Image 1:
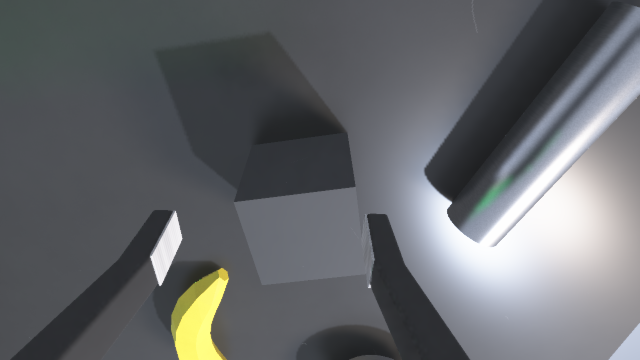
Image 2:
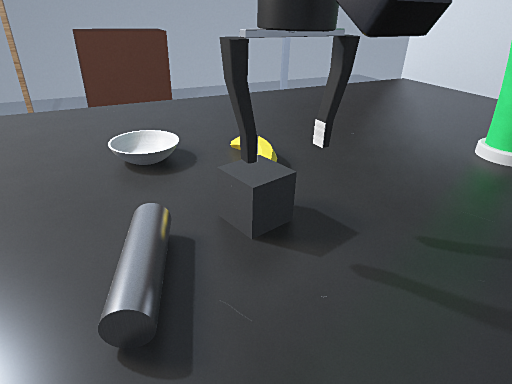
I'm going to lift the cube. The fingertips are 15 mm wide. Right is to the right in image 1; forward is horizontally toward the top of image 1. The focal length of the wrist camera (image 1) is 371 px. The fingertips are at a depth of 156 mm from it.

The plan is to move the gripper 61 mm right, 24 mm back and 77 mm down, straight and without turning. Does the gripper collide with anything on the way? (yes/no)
yes

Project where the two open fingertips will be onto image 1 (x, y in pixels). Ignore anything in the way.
(322, 175) and (444, 178)
